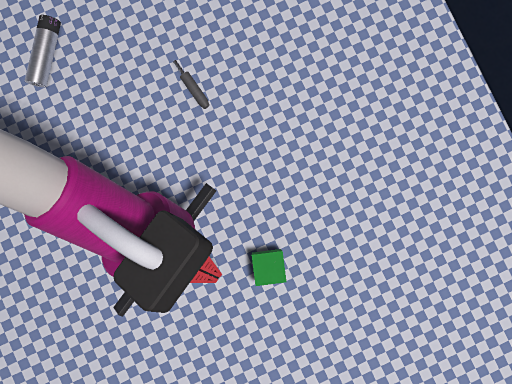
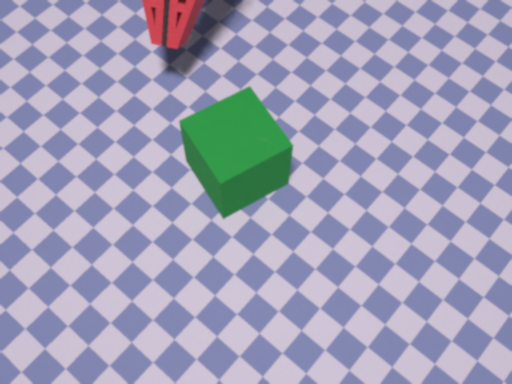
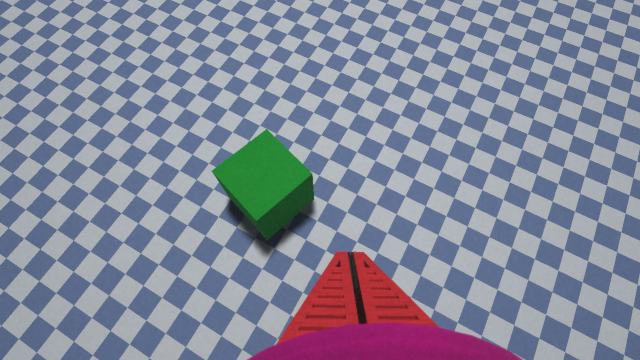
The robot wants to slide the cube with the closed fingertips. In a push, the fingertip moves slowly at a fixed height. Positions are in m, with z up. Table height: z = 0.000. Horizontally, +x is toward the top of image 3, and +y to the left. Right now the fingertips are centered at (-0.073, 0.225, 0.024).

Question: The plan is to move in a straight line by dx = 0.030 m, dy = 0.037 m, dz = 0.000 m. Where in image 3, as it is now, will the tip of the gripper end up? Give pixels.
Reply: (261, 197)

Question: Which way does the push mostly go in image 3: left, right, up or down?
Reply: left

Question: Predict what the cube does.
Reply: It slides, and turns clockwise by about 25° (seen from above).

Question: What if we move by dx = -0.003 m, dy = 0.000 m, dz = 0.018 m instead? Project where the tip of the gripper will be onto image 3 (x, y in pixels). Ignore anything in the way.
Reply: (353, 267)
